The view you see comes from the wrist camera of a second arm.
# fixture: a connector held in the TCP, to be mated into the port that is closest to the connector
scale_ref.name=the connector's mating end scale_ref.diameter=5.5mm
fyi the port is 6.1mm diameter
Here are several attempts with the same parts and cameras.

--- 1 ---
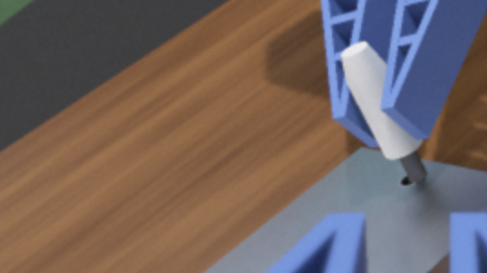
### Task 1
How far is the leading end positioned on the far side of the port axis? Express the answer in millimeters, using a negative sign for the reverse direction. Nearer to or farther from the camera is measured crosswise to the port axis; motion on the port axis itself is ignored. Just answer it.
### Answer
-4
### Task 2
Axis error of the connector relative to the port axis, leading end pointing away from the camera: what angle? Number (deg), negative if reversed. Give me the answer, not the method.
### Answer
-1
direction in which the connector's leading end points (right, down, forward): [0.38, 0.78, 0.49]

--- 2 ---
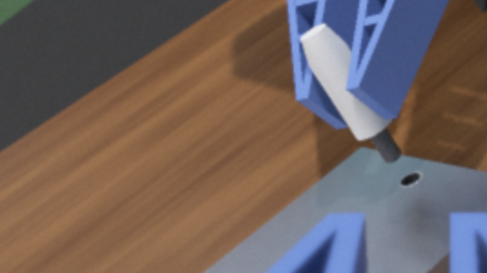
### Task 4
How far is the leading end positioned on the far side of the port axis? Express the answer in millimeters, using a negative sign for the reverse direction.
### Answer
0
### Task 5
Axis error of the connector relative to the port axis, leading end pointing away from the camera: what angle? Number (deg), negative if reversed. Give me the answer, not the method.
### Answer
-6
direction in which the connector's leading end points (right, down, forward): [0.47, 0.77, 0.43]

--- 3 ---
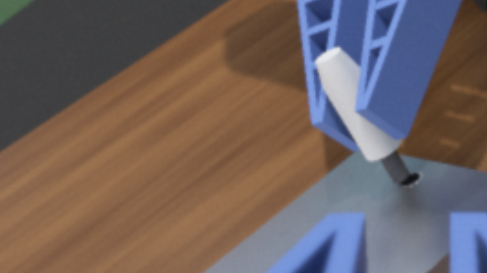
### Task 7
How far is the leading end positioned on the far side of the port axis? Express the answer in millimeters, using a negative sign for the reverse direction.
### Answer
1
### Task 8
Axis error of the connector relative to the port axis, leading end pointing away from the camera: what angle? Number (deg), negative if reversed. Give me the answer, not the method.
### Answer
-4
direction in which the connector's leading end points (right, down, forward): [0.44, 0.77, 0.46]

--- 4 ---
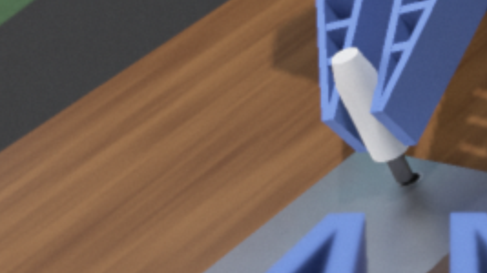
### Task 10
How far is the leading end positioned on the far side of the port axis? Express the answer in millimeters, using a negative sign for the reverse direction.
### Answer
1
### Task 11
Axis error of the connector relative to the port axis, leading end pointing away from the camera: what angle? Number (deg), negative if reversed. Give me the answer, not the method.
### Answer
4
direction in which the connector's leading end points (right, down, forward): [0.34, 0.75, 0.57]

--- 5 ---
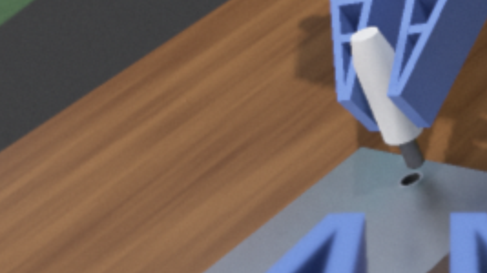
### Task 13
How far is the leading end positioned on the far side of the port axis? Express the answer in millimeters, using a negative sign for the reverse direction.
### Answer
1
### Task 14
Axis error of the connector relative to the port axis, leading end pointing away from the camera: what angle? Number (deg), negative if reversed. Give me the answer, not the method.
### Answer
2
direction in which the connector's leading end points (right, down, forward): [0.29, 0.79, 0.54]

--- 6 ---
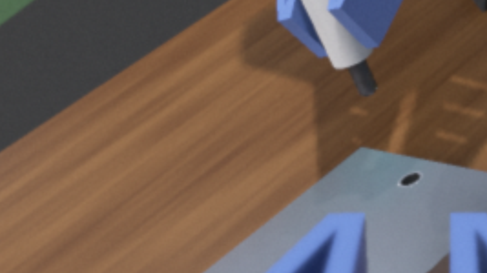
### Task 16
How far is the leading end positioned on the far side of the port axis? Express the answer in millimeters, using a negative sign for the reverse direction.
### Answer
0
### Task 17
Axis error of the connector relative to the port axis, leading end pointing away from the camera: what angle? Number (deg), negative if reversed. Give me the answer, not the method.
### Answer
0
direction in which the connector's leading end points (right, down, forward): [0.34, 0.79, 0.51]

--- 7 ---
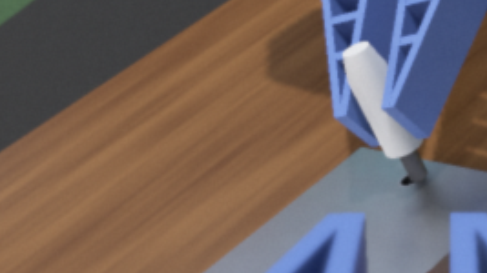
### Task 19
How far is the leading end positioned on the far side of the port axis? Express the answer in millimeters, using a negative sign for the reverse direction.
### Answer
-3
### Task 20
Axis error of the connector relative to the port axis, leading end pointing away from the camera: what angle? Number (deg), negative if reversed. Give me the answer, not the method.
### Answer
-1
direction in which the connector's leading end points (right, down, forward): [0.38, 0.78, 0.49]
